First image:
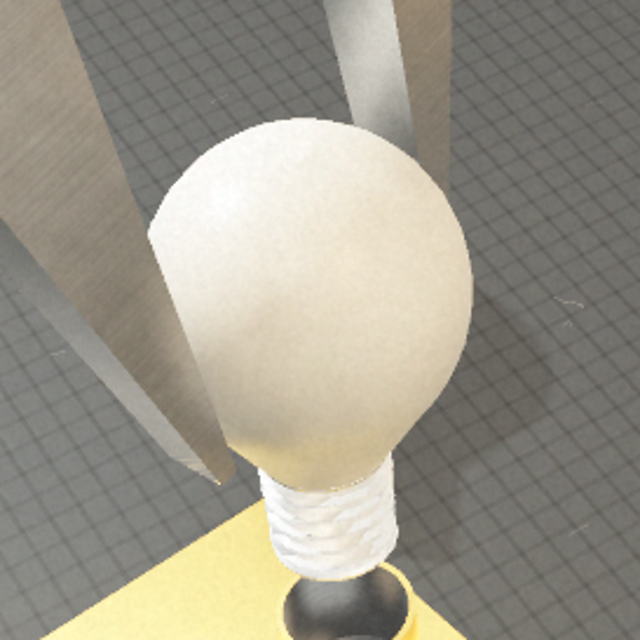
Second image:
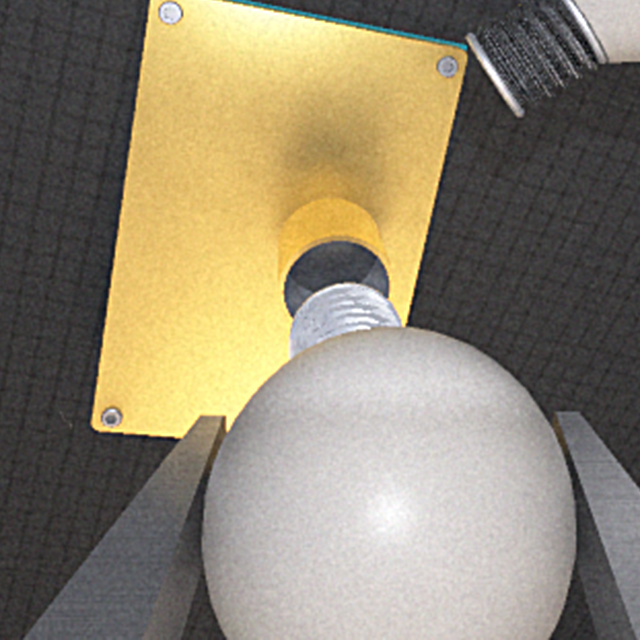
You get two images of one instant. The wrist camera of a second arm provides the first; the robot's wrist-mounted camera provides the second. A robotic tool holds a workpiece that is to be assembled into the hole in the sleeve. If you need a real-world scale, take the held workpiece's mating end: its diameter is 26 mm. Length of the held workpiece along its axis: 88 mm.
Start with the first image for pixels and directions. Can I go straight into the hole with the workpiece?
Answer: Yes. It's lined up and straight, so push it straight in.
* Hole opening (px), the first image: x=345, y=608
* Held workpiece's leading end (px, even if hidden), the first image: x=334, y=537
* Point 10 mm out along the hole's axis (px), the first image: x=340, y=577
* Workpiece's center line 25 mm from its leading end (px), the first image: x=323, y=445
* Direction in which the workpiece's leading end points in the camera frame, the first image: [0.11, 0.63, 0.77]
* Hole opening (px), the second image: x=337, y=290
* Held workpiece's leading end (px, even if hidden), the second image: x=344, y=332
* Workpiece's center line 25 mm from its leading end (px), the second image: x=360, y=392
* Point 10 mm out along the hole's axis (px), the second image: x=340, y=308
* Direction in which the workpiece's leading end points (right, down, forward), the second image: [-0.21, -0.26, 0.94]
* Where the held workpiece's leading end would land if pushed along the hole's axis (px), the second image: x=337, y=290
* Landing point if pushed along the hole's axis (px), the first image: x=345, y=608
